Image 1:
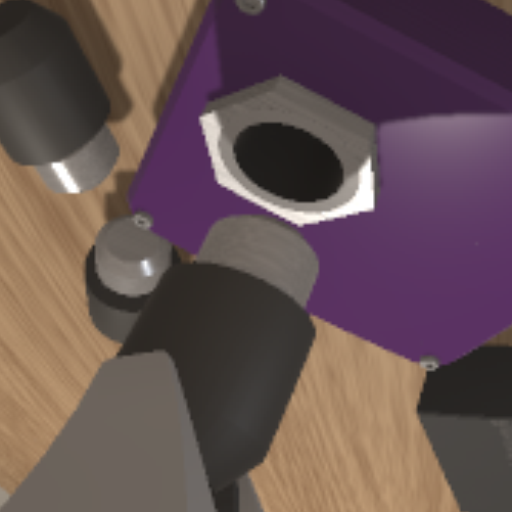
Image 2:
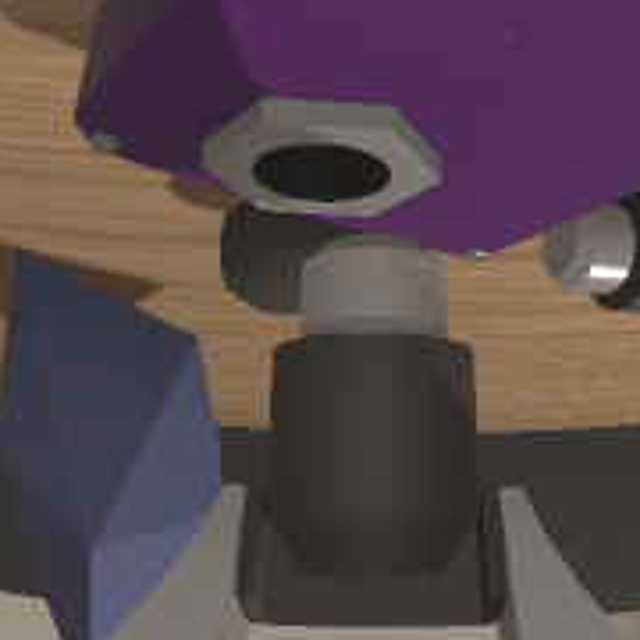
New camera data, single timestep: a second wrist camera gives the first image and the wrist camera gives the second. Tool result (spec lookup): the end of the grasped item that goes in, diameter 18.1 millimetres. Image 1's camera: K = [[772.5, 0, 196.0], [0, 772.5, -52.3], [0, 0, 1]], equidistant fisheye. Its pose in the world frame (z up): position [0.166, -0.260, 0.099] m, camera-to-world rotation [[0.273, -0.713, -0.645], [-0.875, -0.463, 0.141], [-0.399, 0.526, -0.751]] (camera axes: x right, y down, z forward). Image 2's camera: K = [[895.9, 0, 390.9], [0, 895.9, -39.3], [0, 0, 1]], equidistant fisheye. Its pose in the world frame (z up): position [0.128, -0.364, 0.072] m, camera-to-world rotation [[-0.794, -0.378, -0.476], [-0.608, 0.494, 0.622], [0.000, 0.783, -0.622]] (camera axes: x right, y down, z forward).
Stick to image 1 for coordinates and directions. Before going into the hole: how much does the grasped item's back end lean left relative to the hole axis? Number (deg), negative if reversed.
0
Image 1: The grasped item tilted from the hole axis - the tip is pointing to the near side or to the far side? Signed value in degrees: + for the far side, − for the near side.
0
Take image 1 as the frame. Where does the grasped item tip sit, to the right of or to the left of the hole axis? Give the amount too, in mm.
2.3 mm right
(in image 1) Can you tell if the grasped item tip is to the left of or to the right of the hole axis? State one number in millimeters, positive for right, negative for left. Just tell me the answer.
2.3
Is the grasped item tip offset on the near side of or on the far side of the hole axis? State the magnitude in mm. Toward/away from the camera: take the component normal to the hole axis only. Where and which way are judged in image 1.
6.7 mm to the far side
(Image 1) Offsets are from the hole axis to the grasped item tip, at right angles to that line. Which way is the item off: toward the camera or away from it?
Away from the camera, 6.7 mm.
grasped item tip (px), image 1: [269, 239]
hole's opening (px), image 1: [287, 164]
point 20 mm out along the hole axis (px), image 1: [242, 262]
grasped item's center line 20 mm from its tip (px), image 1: [220, 344]
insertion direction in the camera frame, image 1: [0.40, -0.53, 0.75]
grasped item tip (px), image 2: [373, 250]
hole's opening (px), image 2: [321, 174]
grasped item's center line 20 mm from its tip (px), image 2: [373, 403]
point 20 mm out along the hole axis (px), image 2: [315, 319]
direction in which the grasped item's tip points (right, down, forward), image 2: [0.00, -0.79, 0.62]
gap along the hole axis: 10.2 mm
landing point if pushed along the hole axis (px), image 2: [374, 179]
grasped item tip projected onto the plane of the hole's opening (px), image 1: [290, 192]
